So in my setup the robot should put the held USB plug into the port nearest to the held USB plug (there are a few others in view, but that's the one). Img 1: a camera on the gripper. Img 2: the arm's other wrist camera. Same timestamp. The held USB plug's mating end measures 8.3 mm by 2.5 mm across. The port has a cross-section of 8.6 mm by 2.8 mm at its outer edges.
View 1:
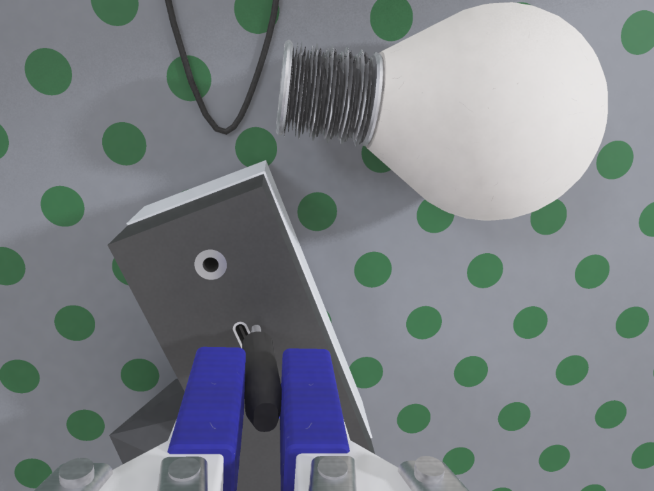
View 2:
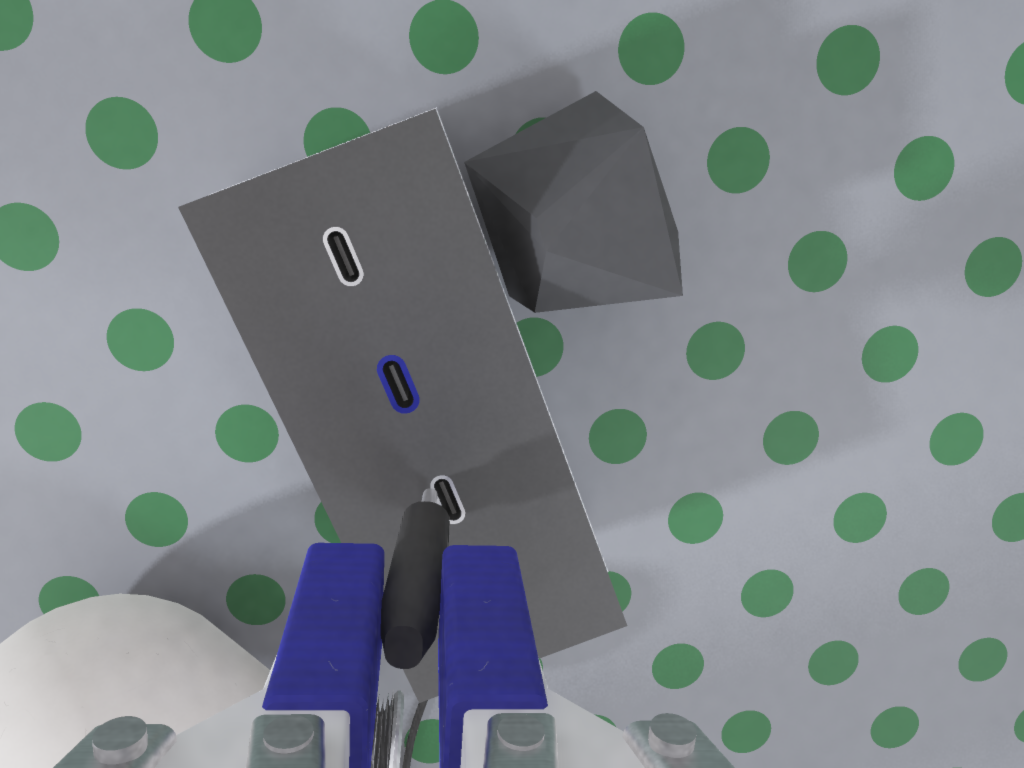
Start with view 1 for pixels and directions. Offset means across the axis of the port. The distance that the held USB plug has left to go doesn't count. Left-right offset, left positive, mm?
-3.1 mm
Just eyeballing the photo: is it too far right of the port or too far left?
It's too far right.
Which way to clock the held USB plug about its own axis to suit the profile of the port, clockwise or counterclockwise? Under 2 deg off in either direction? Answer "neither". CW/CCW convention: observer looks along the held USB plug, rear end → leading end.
counterclockwise
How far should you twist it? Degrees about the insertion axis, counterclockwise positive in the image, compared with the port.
+24.0
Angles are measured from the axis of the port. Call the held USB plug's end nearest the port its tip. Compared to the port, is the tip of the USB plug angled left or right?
Left.
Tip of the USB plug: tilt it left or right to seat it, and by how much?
Right by 4.8°
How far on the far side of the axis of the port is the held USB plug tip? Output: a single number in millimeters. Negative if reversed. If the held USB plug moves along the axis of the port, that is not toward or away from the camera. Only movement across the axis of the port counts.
-1.0
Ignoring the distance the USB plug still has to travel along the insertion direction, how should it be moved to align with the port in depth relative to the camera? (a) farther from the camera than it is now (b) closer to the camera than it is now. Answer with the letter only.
a
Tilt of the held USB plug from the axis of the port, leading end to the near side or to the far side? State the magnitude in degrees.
far side, 2.7 deg
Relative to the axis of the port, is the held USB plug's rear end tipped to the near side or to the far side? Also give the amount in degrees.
near side, 2.7 deg
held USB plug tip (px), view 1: (255, 338)
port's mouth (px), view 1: (244, 337)
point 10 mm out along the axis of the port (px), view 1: (242, 355)
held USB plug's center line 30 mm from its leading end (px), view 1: (263, 395)
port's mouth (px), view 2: (447, 499)
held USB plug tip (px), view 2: (429, 508)
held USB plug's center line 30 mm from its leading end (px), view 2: (410, 609)
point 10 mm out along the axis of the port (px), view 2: (449, 525)
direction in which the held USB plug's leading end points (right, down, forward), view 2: [-0.01, -0.33, 0.94]
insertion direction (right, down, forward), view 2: [-0.09, -0.29, 0.95]
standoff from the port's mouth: 2.1 mm
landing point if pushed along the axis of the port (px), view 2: (429, 503)
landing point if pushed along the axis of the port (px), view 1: (256, 334)
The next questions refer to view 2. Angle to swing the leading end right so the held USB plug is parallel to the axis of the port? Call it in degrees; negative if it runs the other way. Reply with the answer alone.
-5.1
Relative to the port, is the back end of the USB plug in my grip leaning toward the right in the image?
No
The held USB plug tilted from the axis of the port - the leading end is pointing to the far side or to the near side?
near side
